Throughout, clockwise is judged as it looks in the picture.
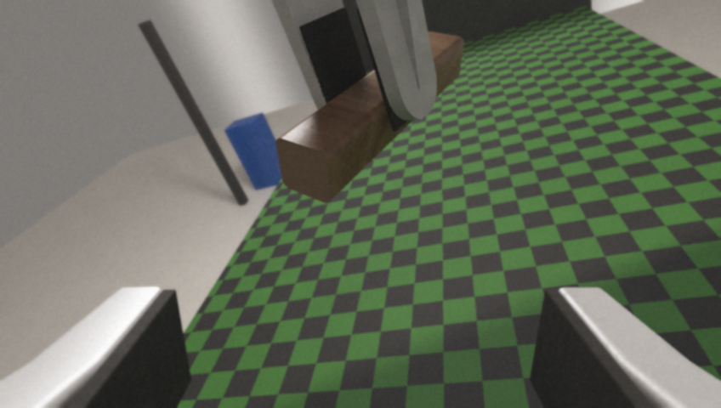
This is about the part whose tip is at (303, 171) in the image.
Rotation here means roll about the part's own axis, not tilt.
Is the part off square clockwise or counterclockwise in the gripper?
clockwise
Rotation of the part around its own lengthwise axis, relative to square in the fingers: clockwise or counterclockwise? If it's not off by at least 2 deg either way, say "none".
clockwise
